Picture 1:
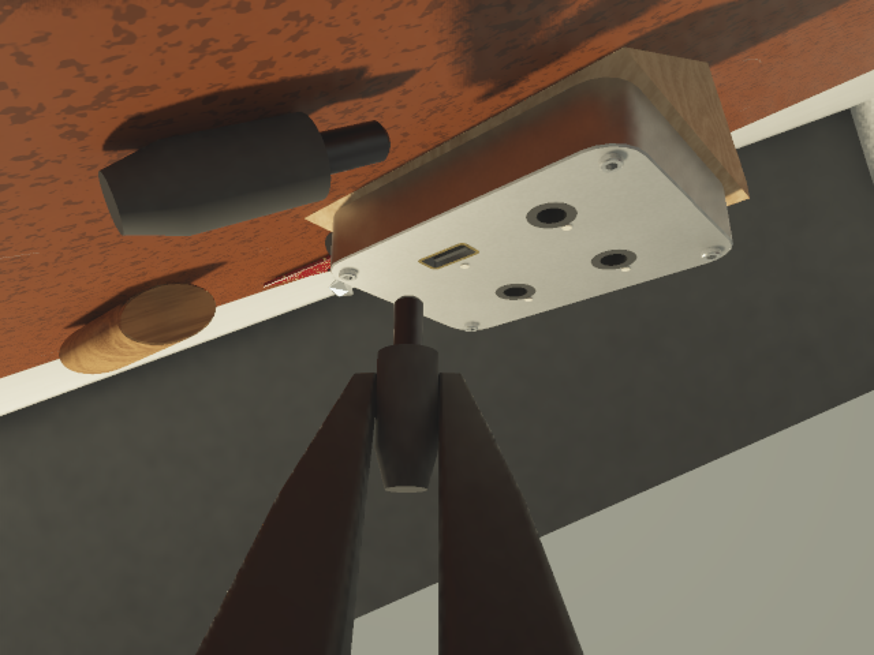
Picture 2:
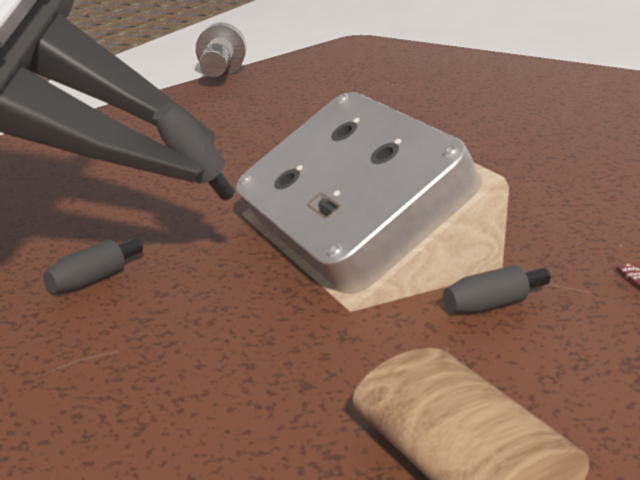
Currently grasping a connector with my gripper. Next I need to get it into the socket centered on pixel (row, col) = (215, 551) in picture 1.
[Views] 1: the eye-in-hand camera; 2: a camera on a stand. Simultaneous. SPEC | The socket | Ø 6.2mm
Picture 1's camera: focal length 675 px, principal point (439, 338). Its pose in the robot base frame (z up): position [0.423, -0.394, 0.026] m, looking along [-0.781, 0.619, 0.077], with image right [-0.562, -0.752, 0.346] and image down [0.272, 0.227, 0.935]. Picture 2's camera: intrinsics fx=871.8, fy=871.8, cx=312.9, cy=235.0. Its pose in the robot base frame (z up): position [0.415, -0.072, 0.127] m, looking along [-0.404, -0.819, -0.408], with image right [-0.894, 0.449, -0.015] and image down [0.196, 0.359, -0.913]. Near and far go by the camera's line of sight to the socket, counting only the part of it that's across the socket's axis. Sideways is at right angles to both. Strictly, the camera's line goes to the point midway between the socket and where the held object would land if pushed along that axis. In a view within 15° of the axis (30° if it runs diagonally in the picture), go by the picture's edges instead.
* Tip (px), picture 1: (408, 299)
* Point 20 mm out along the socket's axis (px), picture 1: (557, 306)
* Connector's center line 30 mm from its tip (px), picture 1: (406, 458)
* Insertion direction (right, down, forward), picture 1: [0.00, -0.94, 0.34]
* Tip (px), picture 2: (229, 195)
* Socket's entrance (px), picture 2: (287, 179)
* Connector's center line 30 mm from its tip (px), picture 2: (174, 124)
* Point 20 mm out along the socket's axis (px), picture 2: (257, 136)
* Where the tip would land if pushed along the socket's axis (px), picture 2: (261, 238)
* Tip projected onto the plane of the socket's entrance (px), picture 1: (410, 206)
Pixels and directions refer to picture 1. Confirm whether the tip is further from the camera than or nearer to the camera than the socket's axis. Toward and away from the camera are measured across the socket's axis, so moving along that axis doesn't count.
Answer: Nearer
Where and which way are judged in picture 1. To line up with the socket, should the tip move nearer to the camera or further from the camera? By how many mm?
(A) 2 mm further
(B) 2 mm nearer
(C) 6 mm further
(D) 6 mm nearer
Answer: C
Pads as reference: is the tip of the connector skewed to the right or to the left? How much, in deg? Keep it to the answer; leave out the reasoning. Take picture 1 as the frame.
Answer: Left, 0.1°
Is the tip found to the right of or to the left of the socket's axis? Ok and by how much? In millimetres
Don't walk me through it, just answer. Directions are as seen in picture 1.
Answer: Left, 28 mm
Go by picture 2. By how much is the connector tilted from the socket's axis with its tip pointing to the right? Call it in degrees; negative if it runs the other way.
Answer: 0.6
